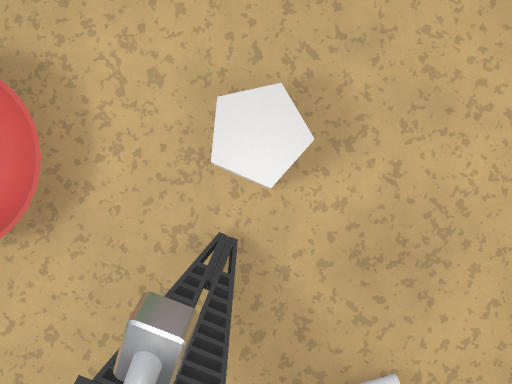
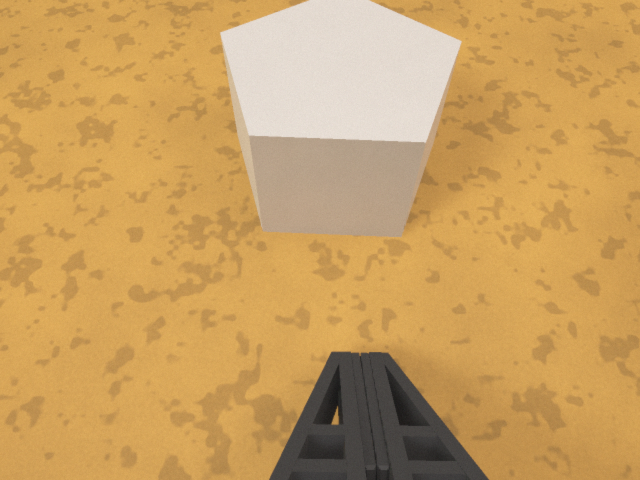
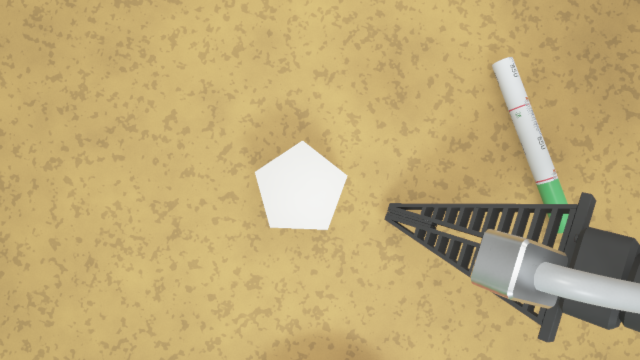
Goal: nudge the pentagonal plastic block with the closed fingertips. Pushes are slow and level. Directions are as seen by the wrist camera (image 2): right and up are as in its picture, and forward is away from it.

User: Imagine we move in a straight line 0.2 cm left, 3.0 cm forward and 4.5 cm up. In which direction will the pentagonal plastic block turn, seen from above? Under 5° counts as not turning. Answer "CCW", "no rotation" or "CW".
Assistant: no rotation
